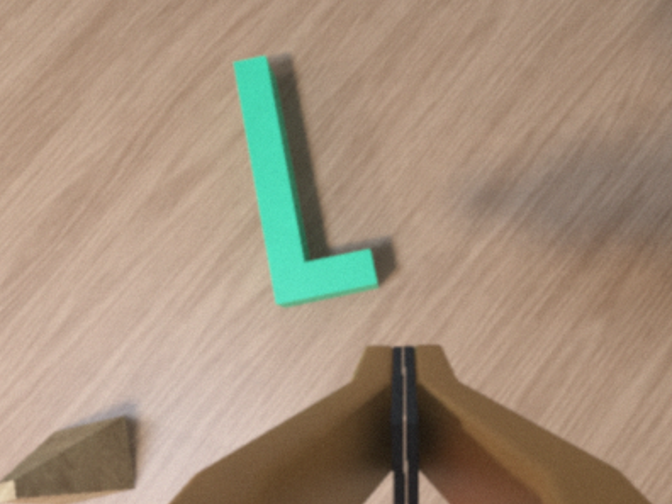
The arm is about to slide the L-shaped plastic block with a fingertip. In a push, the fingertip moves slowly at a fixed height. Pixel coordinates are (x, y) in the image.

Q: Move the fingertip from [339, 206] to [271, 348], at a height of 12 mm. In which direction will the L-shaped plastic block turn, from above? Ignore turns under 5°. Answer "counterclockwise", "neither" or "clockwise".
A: clockwise
